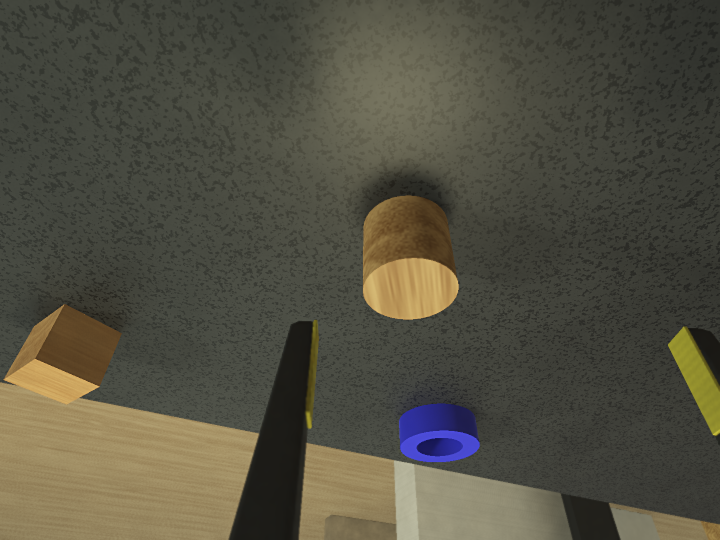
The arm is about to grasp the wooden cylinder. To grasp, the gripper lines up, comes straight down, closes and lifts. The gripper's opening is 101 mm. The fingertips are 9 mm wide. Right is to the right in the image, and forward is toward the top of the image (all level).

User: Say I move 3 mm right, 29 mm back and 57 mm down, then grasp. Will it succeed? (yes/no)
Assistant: yes

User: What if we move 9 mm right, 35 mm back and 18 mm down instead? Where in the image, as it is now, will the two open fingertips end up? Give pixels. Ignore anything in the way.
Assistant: [352, 344] and [632, 349]

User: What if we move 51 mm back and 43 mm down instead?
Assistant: [333, 316] and [572, 320]

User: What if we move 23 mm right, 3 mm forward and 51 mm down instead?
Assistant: [392, 203] and [680, 208]

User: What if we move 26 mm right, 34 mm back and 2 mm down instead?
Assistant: [401, 382] and [699, 387]

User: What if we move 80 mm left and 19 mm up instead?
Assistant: [2, 386] and [395, 393]

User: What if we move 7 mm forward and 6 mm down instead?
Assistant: [318, 296] and [678, 302]
